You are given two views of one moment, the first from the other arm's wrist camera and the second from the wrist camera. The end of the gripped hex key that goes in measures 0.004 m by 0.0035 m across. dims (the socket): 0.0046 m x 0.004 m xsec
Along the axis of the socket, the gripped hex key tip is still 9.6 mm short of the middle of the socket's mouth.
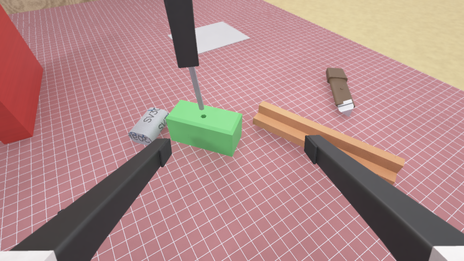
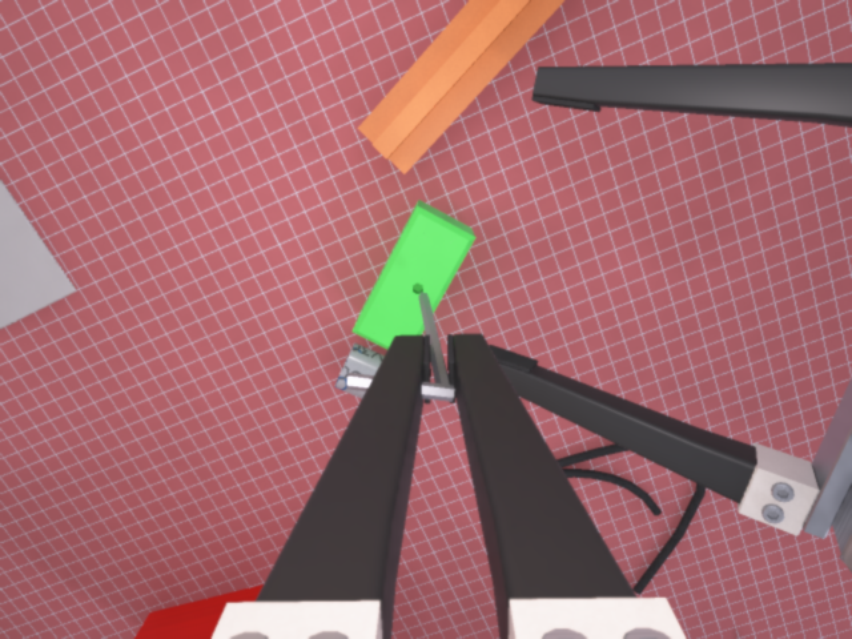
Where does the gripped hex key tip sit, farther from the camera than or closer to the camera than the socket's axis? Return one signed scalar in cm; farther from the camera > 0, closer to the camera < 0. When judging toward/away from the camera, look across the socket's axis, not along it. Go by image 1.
-0.23
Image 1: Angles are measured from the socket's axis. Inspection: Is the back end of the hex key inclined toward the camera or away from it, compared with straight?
The back end is inclined 5° toward the camera.
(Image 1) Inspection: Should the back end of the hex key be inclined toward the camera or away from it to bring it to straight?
The back end should be inclined 5° away from the camera.
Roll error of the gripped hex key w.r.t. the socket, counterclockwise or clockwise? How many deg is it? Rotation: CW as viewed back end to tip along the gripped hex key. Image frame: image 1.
Unclear from this view: probably between 1° clockwise and 30° counterclockwise. A closer look or another angle would help.
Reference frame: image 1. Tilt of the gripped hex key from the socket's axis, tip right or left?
right
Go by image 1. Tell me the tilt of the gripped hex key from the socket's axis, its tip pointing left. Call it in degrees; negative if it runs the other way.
-5
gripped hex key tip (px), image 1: [201, 108]
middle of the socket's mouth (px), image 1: [203, 116]
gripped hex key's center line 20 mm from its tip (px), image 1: [196, 87]
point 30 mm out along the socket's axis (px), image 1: [199, 83]
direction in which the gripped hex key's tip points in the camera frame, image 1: [0.07, 0.62, 0.78]
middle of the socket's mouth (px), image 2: [417, 288]
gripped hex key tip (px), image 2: [423, 296]
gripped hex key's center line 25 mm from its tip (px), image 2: [429, 324]
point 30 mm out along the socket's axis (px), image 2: [415, 311]
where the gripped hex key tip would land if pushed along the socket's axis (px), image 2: [423, 290]
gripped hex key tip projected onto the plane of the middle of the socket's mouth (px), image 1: [203, 118]
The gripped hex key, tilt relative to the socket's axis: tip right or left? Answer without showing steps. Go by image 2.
left
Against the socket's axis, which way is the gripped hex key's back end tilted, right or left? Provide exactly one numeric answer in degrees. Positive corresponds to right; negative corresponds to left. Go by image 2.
5
